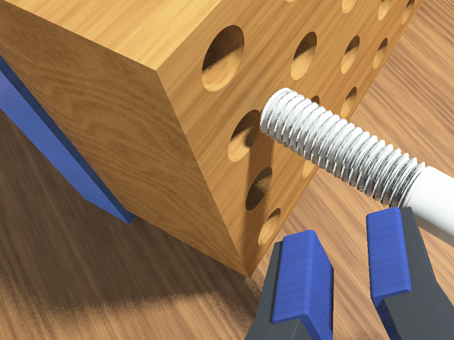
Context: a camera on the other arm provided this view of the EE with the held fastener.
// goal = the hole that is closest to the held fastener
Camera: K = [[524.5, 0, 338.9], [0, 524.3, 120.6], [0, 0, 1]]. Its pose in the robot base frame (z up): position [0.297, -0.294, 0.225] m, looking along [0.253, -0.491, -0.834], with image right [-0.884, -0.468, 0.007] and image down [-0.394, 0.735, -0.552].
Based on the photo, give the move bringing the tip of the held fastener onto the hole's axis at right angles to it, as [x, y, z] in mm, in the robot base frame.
[0.0, 11.6, -0.3]

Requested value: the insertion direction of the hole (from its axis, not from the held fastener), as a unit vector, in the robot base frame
[1.00, 0.00, 0.00]

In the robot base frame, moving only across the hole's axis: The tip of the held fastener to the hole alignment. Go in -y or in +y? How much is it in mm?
11.6 mm +y

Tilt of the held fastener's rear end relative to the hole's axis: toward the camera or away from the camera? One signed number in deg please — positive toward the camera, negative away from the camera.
6

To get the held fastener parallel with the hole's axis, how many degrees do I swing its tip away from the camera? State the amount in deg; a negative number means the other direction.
-6

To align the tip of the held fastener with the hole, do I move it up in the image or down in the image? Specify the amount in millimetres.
10.5 mm down

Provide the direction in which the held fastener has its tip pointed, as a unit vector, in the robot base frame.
[0.99, -0.12, -0.05]

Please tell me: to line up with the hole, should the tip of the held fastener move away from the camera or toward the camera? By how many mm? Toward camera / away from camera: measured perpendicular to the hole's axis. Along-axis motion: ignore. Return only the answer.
4.9 mm toward

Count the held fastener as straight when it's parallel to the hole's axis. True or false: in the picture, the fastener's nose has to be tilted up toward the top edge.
False

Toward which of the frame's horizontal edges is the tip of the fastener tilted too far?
Toward the top edge

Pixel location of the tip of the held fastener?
(275, 110)

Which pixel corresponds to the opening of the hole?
(245, 135)

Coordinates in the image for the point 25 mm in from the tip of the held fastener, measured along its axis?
(344, 150)

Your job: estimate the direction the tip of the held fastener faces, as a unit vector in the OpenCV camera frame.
[-0.82, -0.45, 0.35]

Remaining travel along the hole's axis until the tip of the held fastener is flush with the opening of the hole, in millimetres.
3.2 mm

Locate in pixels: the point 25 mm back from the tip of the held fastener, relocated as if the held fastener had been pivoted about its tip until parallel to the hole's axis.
(349, 144)

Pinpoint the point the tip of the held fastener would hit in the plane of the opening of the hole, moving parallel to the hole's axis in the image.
(266, 106)
